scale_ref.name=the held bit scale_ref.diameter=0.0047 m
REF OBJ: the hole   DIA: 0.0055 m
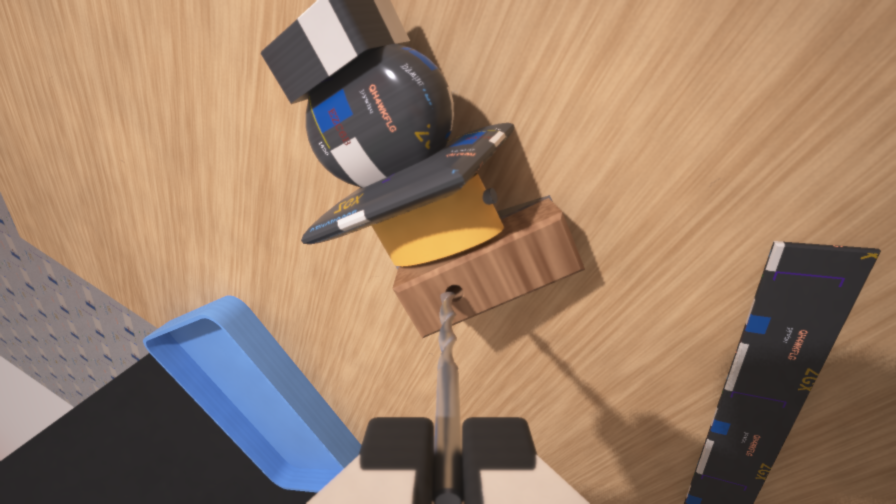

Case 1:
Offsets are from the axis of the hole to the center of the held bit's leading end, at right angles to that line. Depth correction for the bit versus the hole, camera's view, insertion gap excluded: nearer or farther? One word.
farther
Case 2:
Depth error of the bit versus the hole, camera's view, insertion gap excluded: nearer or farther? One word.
nearer
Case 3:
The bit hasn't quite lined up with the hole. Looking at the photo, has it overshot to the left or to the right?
It has overshot to the left.
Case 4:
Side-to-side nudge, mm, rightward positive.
2.1 mm
